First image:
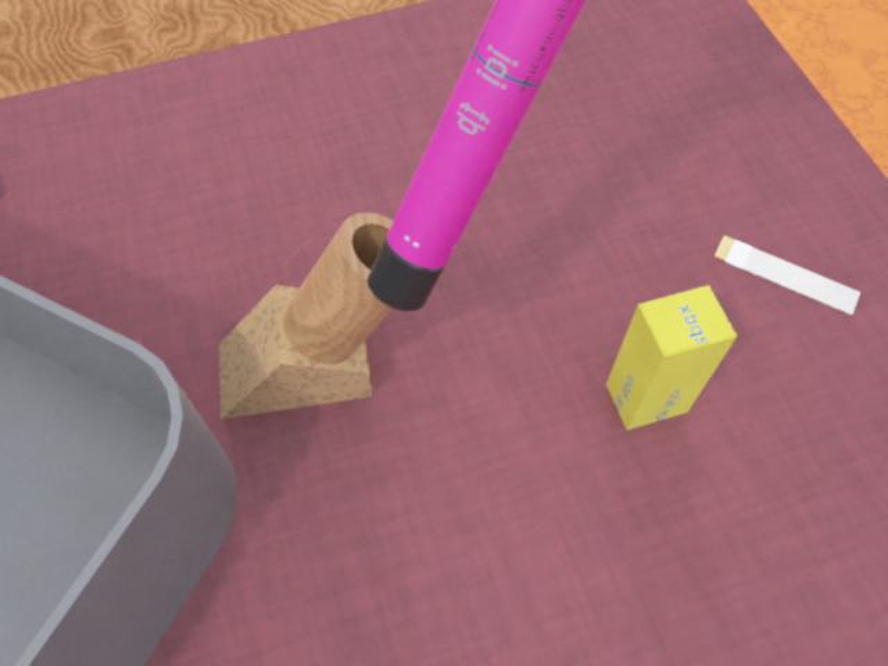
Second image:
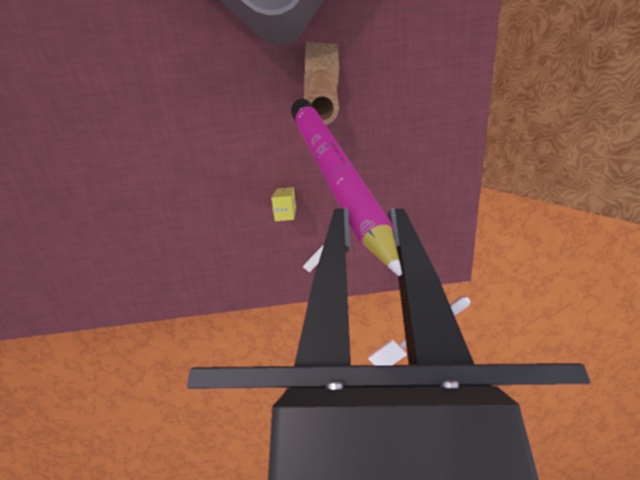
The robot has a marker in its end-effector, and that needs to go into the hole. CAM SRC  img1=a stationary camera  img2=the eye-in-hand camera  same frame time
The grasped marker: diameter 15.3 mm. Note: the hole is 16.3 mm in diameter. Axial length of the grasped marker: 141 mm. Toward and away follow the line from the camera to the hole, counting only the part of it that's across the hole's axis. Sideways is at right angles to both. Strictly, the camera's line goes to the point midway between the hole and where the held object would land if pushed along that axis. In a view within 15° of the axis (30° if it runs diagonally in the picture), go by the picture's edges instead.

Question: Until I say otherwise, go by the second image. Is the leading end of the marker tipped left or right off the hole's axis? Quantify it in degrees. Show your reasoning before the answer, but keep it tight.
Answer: Leading end at (301, 109)
50 mm back along its center line: (323, 147)
If it were straight, that would be at (299, 149)
The difference has a component of 24.7 px right
At about 1.75 px/mm, that's 24.7 / 1.75 = 14.1 mm
Its rear end leans asin(14.1 / 50) = 16° that way, so its leading end points left
Answer: 16° left
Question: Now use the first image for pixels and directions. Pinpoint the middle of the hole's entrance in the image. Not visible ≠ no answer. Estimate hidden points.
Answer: (381, 249)
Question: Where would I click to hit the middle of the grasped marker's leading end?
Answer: (395, 292)
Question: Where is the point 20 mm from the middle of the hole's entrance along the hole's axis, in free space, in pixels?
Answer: (418, 201)
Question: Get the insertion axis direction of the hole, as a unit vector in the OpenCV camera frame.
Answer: [-0.49, 0.50, 0.72]
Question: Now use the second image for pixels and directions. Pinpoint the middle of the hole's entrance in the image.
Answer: (322, 108)
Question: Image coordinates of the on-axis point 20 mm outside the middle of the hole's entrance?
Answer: (322, 122)
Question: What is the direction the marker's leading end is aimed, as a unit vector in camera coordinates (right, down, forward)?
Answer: [-0.31, -0.74, 0.60]
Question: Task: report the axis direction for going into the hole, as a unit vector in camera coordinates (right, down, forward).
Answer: [-0.03, -0.78, 0.63]
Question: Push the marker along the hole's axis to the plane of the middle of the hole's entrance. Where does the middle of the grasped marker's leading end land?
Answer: (301, 108)
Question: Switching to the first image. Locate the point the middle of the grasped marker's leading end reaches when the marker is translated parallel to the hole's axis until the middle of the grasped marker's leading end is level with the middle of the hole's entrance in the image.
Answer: (391, 297)
